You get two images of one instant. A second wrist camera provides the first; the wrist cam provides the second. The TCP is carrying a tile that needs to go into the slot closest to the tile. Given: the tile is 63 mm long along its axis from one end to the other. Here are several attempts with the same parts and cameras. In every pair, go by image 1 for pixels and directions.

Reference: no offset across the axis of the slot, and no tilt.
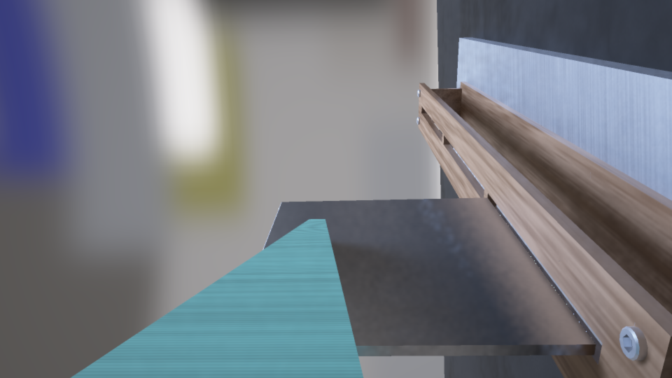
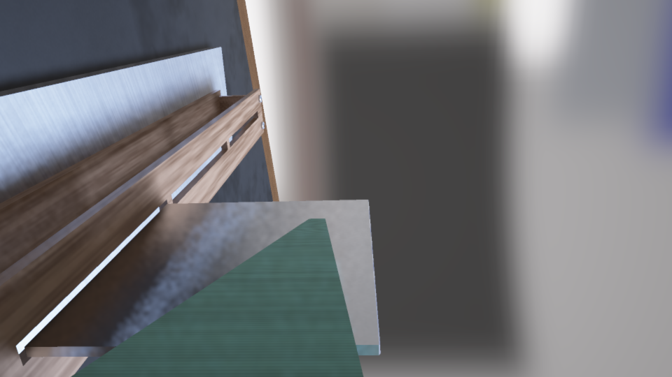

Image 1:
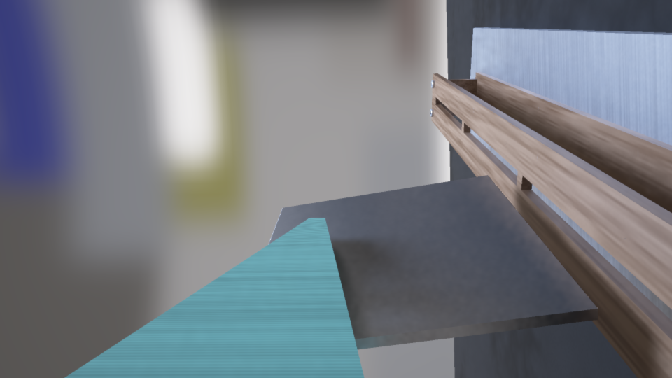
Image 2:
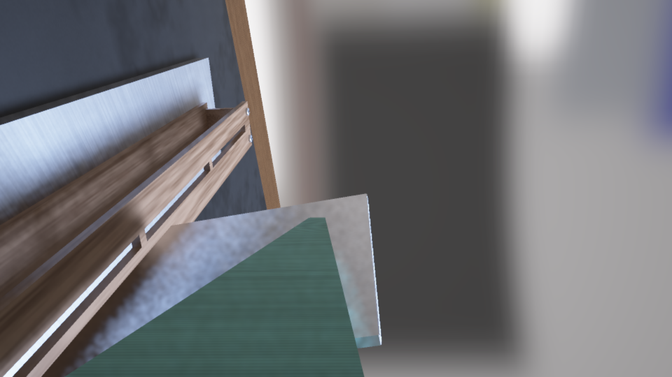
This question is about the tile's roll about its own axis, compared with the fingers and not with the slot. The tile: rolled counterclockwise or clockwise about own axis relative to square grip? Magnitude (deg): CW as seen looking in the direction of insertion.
0°
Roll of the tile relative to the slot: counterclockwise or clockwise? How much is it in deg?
Clockwise, 1°
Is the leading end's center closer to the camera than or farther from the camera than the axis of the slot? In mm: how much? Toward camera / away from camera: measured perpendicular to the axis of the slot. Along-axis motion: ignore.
Farther, 7.6 mm
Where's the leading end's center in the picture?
(527, 226)
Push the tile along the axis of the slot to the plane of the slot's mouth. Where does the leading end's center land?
(561, 225)
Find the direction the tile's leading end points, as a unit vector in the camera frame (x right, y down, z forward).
[0.98, -0.16, -0.10]
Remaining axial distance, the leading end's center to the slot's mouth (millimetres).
7.5 mm

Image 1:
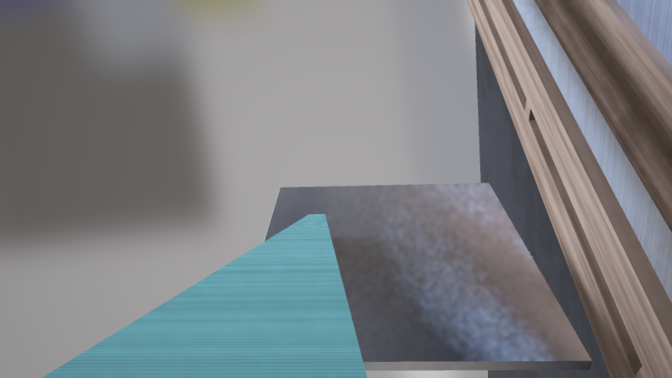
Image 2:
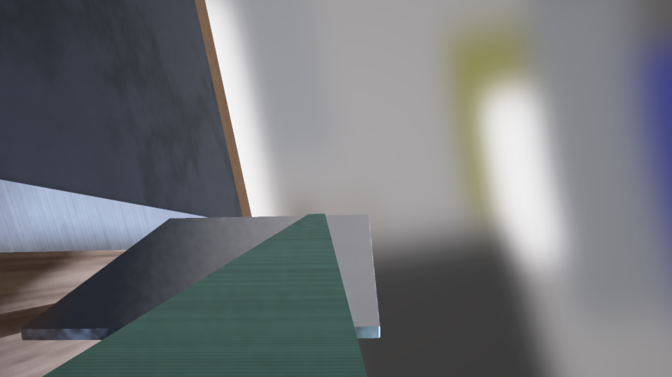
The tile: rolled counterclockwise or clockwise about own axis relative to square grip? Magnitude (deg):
Clockwise, 7°
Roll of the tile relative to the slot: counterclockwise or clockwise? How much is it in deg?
Counterclockwise, 20°
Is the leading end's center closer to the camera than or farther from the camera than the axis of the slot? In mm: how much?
Farther, 6.4 mm
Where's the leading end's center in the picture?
(526, 251)
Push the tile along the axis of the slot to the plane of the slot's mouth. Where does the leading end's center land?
(567, 247)
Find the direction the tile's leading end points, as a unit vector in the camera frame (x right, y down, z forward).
[1.00, -0.02, -0.05]
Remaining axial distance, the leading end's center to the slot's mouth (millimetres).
9.1 mm
